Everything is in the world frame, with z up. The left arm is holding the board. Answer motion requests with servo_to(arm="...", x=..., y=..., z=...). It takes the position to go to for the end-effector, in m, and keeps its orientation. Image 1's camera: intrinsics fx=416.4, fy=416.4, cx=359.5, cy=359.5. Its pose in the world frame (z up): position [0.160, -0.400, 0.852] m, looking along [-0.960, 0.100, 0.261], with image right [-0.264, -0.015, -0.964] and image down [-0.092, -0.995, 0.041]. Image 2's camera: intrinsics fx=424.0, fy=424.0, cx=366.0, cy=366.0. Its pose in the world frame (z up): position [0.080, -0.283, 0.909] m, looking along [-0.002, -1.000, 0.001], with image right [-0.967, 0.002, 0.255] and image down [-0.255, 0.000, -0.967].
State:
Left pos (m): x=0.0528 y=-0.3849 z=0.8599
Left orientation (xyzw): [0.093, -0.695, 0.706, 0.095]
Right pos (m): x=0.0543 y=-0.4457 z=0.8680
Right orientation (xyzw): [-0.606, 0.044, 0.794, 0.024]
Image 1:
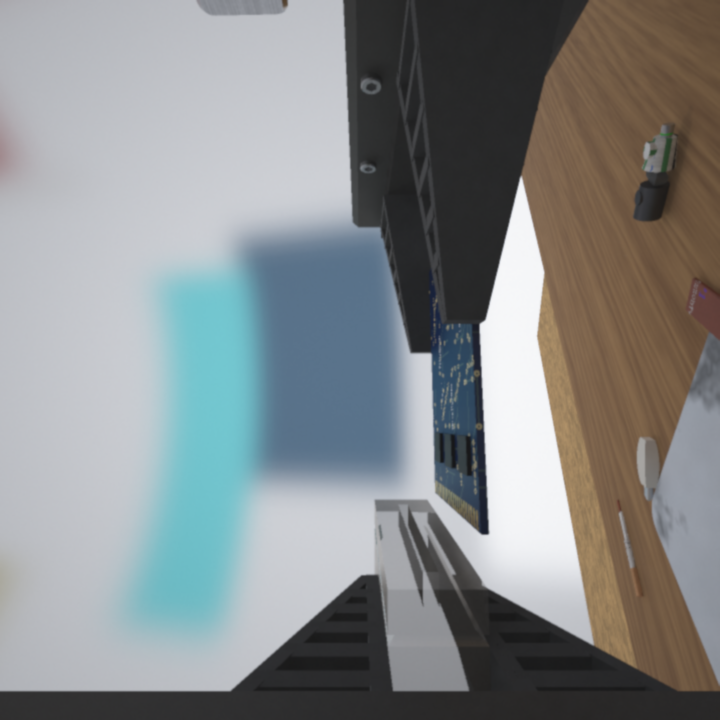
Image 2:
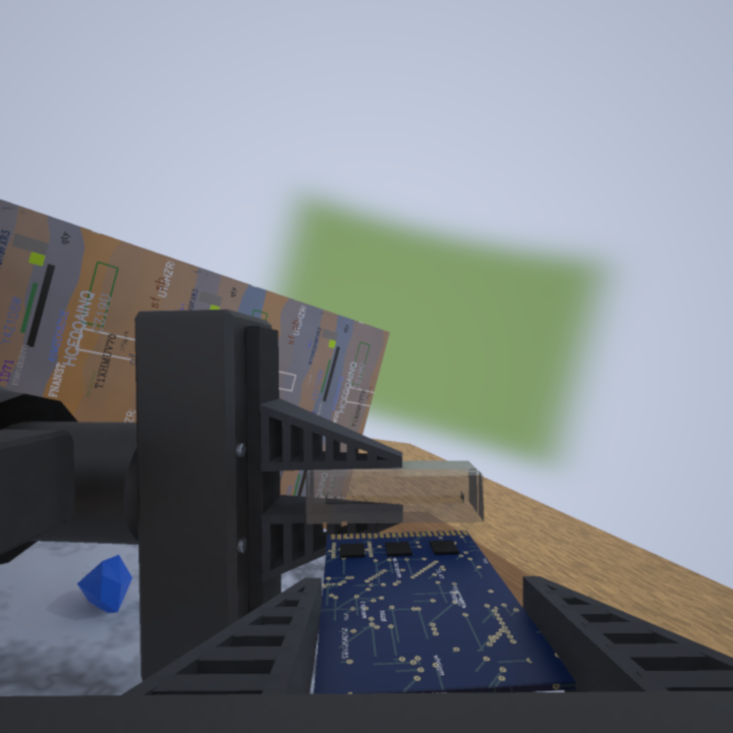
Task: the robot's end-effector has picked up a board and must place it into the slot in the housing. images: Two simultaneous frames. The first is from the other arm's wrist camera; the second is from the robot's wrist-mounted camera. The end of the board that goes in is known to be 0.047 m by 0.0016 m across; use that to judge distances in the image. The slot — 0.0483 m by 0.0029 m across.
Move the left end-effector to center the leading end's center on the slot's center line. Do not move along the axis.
servo_to(arm="left", x=0.0560, y=-0.3847, z=0.8697)

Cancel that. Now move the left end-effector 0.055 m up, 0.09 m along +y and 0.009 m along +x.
servo_to(arm="left", x=0.0618, y=-0.2949, z=0.9149)
